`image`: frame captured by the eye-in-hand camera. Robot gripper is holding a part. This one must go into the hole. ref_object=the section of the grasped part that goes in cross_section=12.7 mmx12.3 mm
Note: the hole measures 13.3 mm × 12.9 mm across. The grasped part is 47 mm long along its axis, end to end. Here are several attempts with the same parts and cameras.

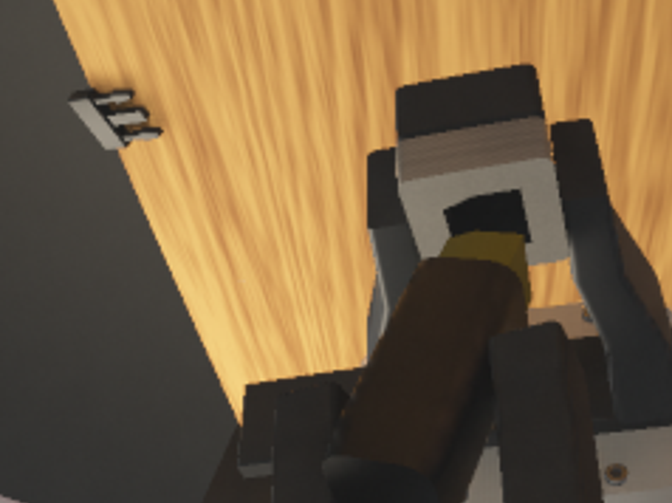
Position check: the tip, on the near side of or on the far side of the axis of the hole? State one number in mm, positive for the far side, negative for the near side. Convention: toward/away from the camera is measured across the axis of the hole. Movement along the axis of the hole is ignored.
-2.2
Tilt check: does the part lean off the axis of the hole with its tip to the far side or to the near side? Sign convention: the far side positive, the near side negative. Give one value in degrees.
9

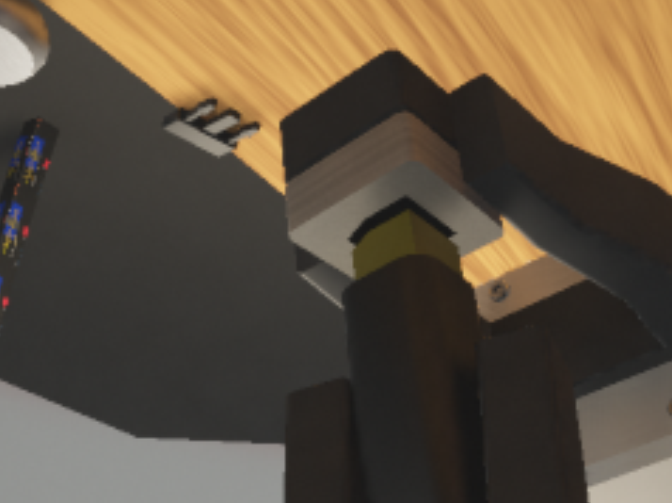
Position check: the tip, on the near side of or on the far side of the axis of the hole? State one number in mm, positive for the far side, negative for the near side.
0.2
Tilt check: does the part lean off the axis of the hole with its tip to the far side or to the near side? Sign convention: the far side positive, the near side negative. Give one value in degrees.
0

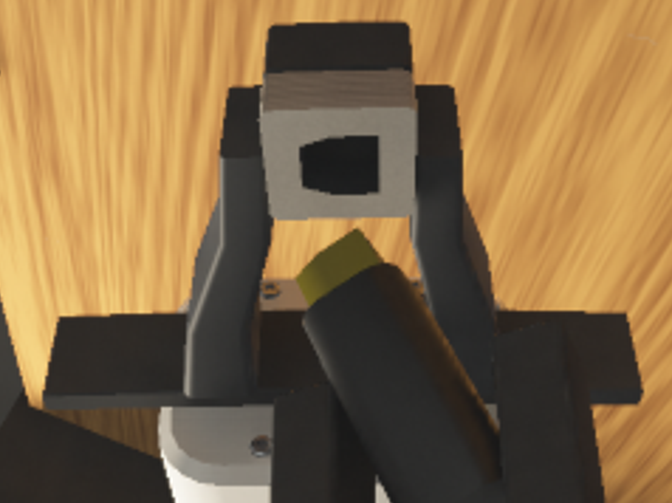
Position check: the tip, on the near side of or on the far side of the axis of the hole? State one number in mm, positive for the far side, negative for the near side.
3.2
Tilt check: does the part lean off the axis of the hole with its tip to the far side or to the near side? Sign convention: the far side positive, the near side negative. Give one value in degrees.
1

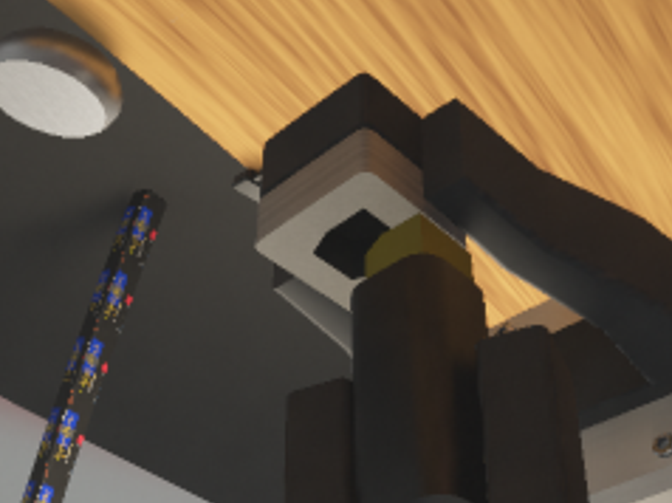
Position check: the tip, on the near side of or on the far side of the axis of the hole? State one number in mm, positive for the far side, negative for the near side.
-2.9
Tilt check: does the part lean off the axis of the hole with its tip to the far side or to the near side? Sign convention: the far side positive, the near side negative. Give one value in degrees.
-1

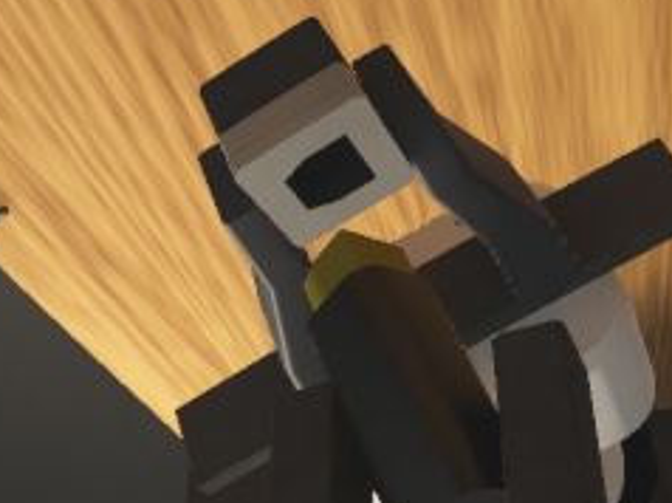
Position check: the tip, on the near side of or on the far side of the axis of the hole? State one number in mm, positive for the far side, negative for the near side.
-2.4
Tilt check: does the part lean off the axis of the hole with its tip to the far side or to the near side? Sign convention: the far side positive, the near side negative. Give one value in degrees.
0

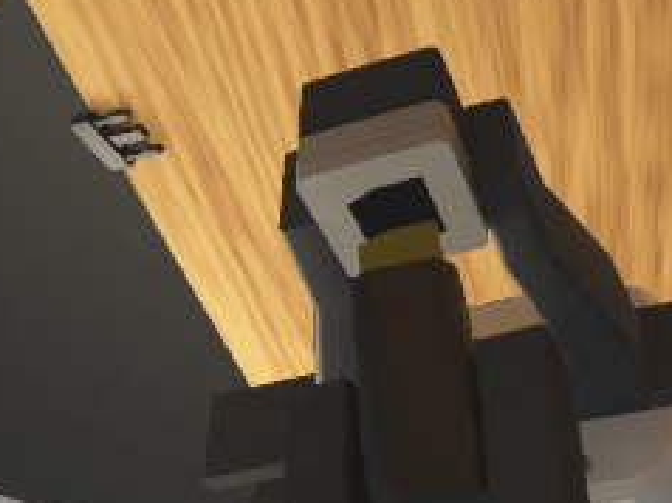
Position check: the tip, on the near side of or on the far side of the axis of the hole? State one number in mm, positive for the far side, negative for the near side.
1.9
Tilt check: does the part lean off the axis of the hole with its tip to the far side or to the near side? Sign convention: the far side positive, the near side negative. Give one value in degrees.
1

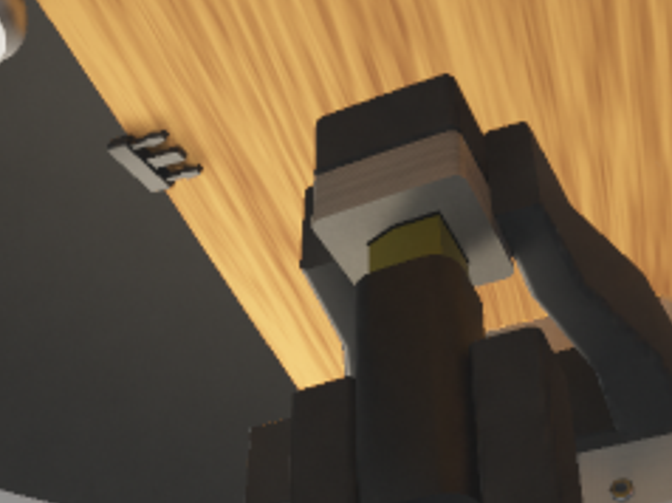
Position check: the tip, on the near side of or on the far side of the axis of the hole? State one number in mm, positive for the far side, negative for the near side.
0.0
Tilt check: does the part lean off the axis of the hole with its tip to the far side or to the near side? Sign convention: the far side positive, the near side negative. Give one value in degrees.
0

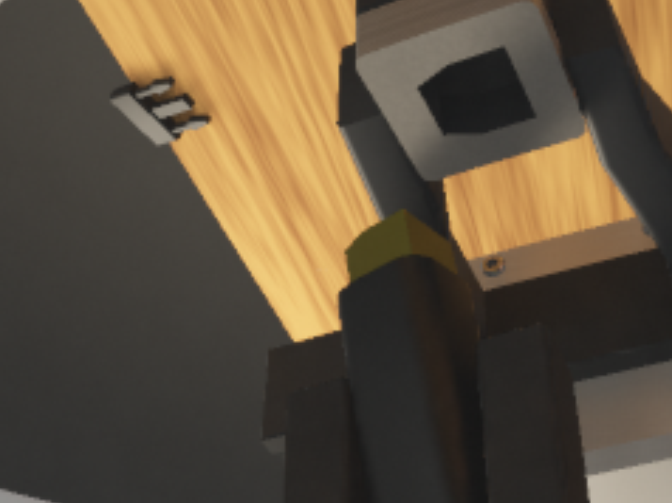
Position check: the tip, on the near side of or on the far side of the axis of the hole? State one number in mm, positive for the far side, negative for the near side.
26.4
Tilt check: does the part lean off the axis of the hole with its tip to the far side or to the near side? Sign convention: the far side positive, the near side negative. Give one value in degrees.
-8
